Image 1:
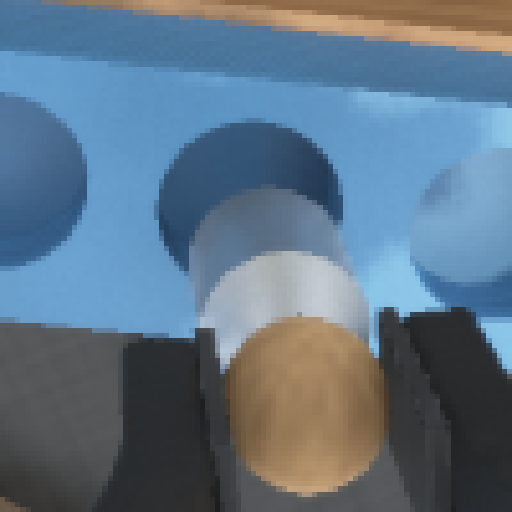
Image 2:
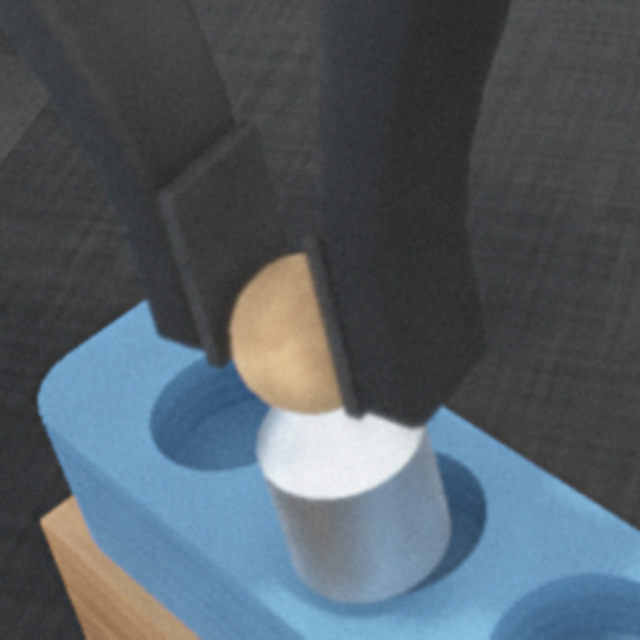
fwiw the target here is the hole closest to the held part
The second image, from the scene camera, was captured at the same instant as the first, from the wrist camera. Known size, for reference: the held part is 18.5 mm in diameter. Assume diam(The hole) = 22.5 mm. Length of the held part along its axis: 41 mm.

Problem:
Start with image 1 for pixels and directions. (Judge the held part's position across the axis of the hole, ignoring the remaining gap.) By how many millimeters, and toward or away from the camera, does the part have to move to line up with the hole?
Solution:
5 mm toward the camera.
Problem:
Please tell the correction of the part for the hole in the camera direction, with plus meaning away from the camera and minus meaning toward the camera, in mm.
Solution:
-5 mm
